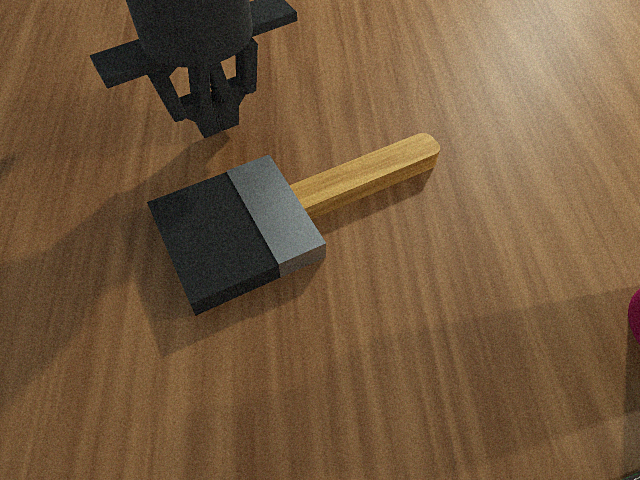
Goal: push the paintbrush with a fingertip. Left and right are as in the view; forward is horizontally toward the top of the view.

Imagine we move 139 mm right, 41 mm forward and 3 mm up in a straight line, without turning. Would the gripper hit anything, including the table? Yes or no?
No
